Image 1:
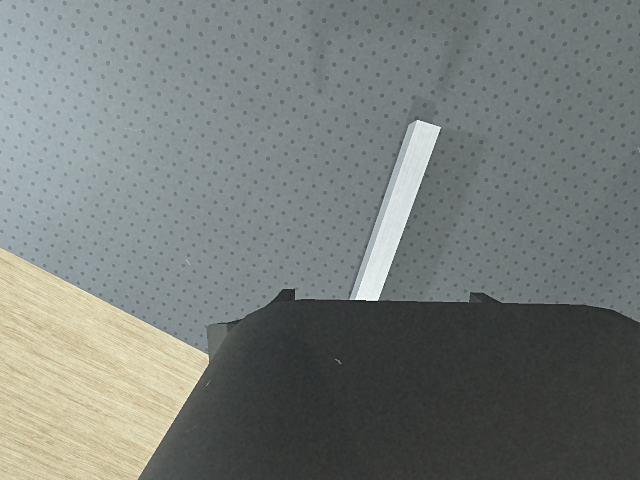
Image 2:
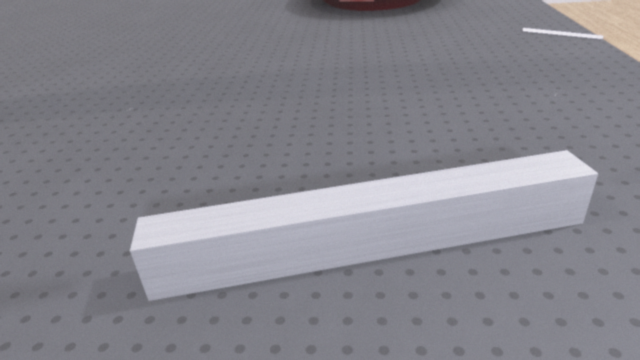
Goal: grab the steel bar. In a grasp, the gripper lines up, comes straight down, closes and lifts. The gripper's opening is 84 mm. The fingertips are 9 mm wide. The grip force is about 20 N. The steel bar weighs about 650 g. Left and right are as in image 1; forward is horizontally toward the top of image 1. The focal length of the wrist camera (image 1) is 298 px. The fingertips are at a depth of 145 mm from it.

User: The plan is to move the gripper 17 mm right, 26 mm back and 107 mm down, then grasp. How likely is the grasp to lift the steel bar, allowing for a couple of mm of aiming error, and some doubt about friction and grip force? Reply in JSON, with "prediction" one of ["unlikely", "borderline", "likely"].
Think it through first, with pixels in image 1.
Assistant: Open fingertips: (328, 274) and (427, 276)
Their height above the table: 28 mm
Way in: clear.
Between the pads: nothing. They close 3 mm short of it.
Answer: {"prediction": "unlikely"}

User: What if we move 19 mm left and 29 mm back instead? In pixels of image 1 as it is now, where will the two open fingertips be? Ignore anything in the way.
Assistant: (258, 350) and (424, 354)

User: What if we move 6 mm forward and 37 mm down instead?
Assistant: (301, 263) and (441, 266)

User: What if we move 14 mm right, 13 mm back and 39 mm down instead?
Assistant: (323, 290) and (460, 293)

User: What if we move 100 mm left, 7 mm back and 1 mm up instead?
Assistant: (93, 309) and (262, 312)

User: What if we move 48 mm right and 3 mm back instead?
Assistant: (394, 303) and (569, 306)

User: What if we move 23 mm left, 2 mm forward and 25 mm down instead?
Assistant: (259, 276) and (408, 278)

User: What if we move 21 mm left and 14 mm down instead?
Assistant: (258, 286) and (416, 289)

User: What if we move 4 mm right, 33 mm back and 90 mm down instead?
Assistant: (311, 290) and (416, 292)
